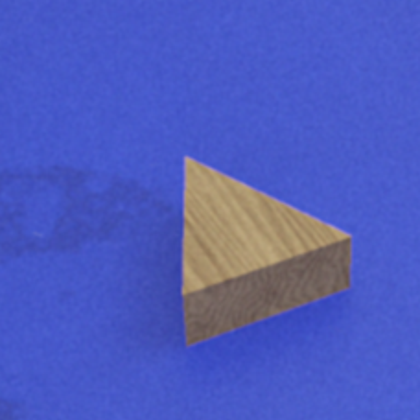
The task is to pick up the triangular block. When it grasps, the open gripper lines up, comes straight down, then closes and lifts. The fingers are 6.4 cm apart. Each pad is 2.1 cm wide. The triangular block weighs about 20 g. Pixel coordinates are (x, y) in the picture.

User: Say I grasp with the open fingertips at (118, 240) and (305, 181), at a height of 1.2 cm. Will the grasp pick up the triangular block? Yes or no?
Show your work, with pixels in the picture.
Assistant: Way in: clear.
The fingers overlap it by 0.9 cm from their tips.
Width at the pads: 2.6 cm
Once gripped, the pads press on it about 25° from head-on.
Weight: about 20 g
Center of mass: (240, 253), 1.9 cm horizontally from the middle of where it's gripped
The pads can hold that.
Answer: Yes
